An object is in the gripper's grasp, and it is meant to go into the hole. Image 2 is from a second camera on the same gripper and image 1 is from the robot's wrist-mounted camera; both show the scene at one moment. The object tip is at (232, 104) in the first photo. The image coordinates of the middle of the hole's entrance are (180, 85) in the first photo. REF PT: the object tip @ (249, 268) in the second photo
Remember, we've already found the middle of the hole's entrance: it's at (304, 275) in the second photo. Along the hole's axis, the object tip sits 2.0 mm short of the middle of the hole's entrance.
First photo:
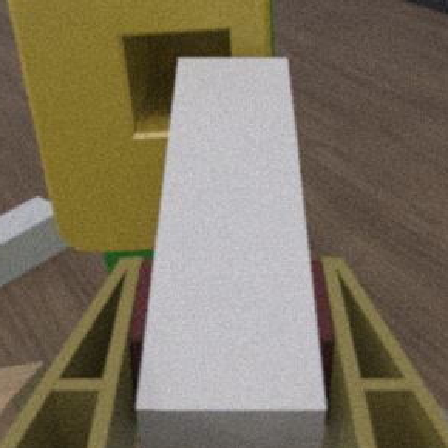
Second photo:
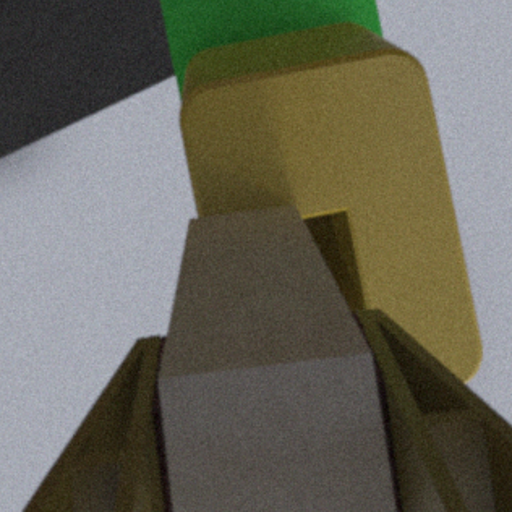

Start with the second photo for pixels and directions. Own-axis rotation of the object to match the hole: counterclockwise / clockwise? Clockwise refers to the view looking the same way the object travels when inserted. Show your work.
Across its tip, its midline runs from (196, 274) to (303, 261)
Matched to the hole, that would run from (196, 278) to (302, 257)
So it's rolled about 4° clockwise
=> counterclockwise
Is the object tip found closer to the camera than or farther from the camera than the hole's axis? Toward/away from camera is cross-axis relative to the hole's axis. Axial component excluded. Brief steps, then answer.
The second photo: tip at (249, 268), hole at (304, 275)
The first photo: tip at (232, 104), hole at (180, 85)
Let g be the gap along the axis, d the offset away from the second photo's camera, and s the offset to the right in the second photo
s ≈ -11.4 mm
In the second photo it looks -4.3 mm out along the axis: 0.4 g + 0.91 d + 0.07 s = -4.3
In the first photo it looks 2.3 mm out along the axis: 0.38 g - 0.89 d + 0.23 s = 2.3
Solving: g = 1.9 mm, d = -4.7 mm
=> closer
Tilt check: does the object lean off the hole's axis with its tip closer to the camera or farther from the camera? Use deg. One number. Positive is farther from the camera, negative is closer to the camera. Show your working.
If it were straight, the object would be seen about 23° from end-on
It's seen about 14° from end-on
Its back end leans 23 - 14 = 9° closer to the camera, so its tip points farther from the camera
=> 9
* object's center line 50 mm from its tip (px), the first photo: (232, 259)
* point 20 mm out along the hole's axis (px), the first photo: (174, 123)
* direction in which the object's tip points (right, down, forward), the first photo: [0.00, -0.62, 0.78]
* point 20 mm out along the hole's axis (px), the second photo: (317, 318)
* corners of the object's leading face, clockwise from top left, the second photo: (189, 218), (295, 205), (311, 318), (203, 332)
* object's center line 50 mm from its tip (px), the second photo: (261, 351)
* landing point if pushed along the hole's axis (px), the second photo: (249, 264)
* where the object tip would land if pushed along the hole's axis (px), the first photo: (232, 100)
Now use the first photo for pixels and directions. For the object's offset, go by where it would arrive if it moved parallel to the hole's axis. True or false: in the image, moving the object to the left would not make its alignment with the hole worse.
True
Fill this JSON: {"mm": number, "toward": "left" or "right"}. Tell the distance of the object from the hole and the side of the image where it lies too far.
{"mm": 12.0, "toward": "right"}
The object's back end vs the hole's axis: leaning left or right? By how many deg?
right, 1°
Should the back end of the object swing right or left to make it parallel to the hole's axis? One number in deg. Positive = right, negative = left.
-1
